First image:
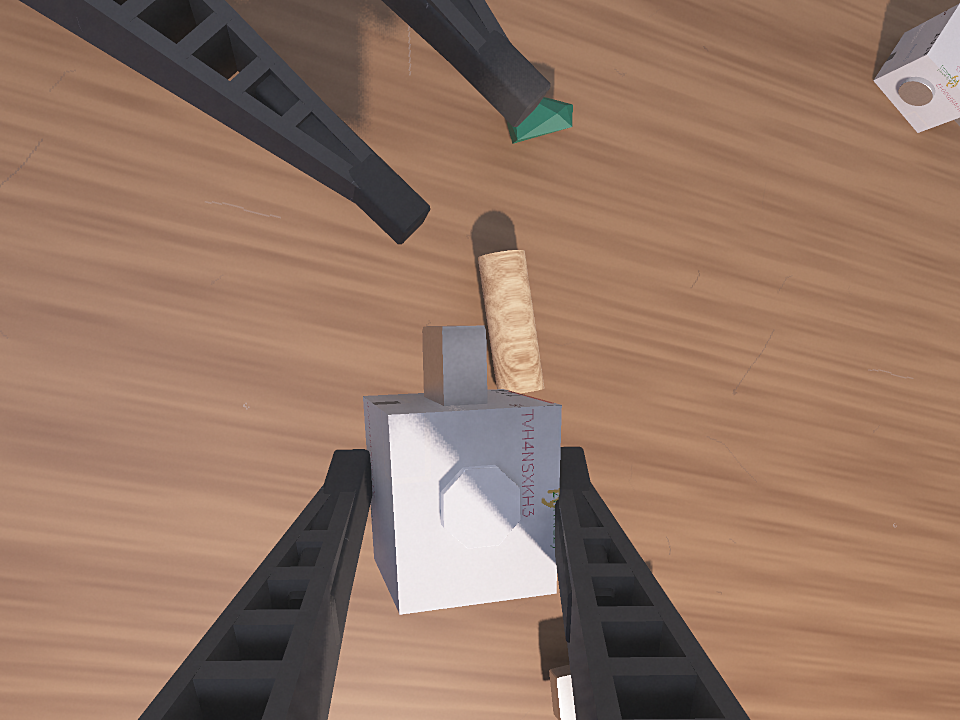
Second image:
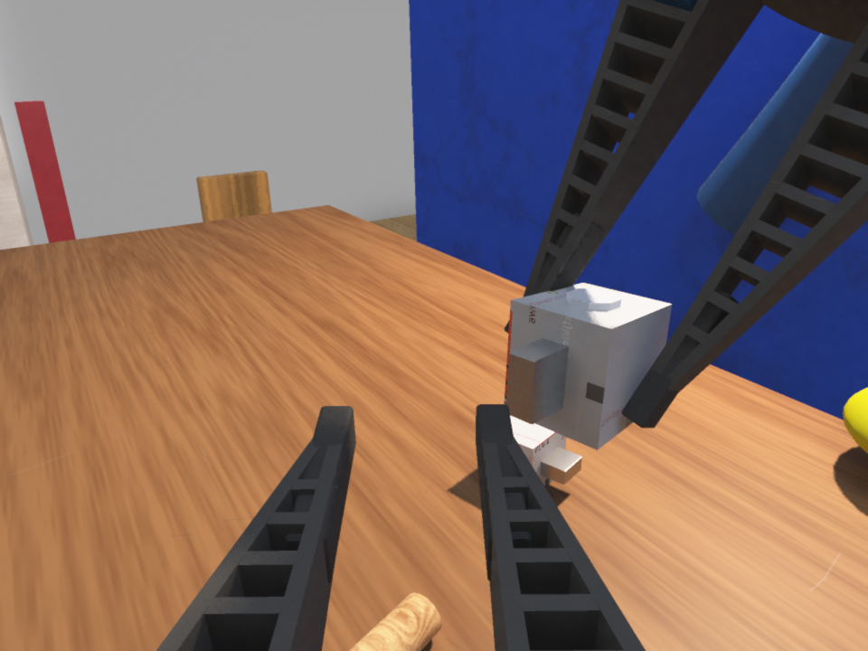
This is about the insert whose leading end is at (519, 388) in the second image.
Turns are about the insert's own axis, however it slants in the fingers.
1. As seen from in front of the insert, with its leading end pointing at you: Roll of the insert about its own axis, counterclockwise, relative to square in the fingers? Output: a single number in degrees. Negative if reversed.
17

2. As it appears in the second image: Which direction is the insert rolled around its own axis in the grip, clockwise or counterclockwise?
counterclockwise
